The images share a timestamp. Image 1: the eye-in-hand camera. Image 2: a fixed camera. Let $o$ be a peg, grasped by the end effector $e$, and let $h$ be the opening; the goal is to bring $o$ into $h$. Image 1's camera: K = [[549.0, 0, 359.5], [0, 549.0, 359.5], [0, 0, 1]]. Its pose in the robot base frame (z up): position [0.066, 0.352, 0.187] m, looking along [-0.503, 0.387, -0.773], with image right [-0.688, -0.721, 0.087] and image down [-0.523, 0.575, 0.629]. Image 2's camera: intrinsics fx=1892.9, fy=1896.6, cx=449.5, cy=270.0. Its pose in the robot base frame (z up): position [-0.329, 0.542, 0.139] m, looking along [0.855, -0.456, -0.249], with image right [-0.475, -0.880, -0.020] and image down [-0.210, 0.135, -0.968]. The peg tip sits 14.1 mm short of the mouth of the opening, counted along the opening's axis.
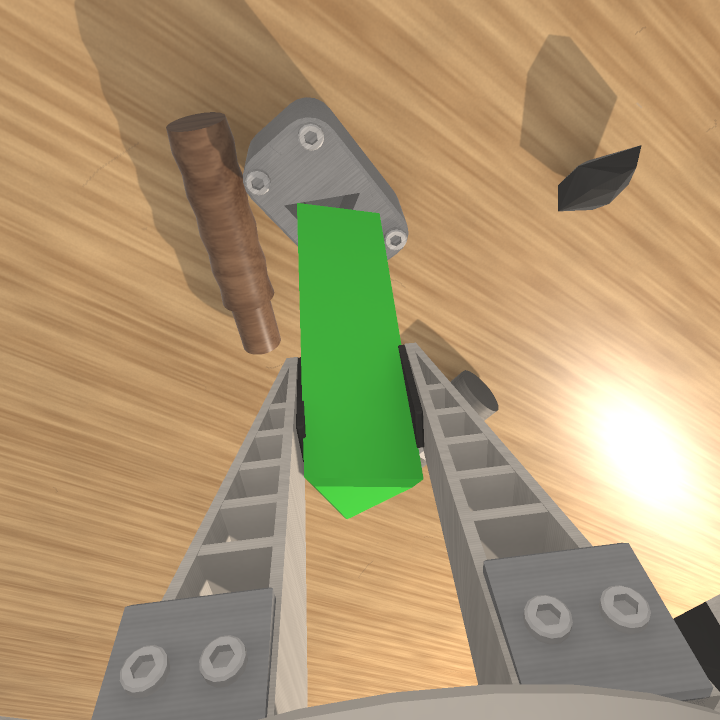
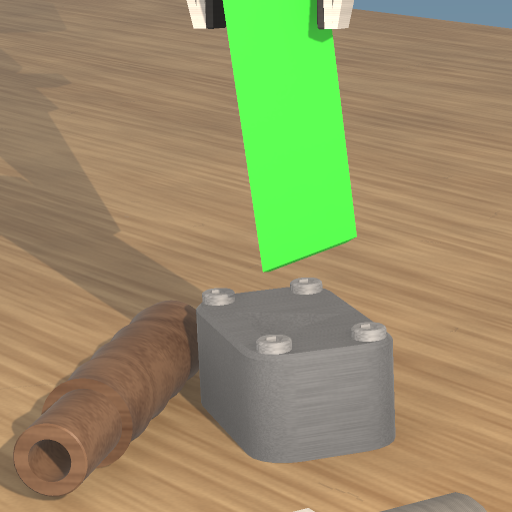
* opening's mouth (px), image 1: [325, 219]
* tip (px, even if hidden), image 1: [334, 224]
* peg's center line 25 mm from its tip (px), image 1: [340, 291]
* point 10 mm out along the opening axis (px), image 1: [327, 235]
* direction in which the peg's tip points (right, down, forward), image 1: [-0.09, -0.80, 0.59]
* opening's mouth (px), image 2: [280, 321]
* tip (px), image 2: [295, 248]
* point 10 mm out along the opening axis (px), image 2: [278, 273]
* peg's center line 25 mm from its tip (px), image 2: [279, 135]
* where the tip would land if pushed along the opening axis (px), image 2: [298, 315]
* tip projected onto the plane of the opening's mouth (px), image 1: [331, 203]
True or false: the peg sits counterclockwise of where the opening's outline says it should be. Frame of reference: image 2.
False.
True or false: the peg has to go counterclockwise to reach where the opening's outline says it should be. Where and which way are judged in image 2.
True.
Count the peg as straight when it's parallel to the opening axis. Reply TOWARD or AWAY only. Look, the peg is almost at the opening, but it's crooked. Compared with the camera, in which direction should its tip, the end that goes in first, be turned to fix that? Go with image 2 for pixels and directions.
TOWARD
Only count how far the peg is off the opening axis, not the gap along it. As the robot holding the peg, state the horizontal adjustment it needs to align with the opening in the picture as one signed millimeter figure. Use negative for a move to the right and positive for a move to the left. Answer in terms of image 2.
+3.6 mm
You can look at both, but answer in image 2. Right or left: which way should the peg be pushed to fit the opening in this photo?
It should be pushed to the left.
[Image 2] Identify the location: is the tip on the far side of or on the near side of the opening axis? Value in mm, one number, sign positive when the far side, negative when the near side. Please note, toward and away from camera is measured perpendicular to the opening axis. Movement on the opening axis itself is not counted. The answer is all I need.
4.1
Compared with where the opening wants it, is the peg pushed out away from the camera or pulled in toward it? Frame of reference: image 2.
Pushed out
